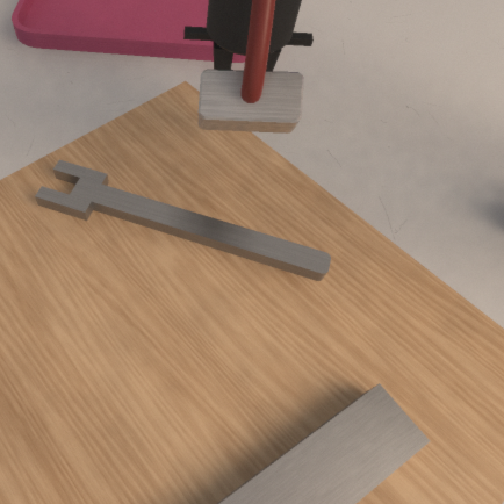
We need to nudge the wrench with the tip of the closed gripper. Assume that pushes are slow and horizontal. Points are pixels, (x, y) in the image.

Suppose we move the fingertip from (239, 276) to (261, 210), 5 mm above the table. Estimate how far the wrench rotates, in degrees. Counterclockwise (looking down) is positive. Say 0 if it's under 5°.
24
